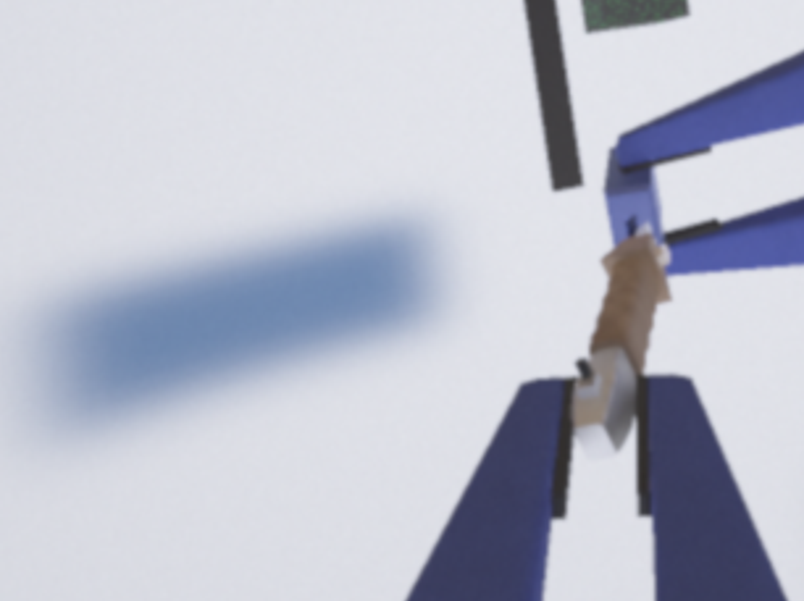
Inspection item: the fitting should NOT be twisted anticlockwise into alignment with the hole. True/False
True
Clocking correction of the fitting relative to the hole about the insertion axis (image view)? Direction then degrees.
CW 11.8 deg
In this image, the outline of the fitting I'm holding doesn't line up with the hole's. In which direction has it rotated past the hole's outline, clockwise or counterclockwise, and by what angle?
Counterclockwise, 11.8°.
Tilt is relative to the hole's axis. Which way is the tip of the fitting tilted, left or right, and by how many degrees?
Right, 8.6 degrees
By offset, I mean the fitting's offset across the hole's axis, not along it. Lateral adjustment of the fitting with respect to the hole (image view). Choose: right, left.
Left
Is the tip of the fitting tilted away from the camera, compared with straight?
No
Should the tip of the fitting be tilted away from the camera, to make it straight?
Yes
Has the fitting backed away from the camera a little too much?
No
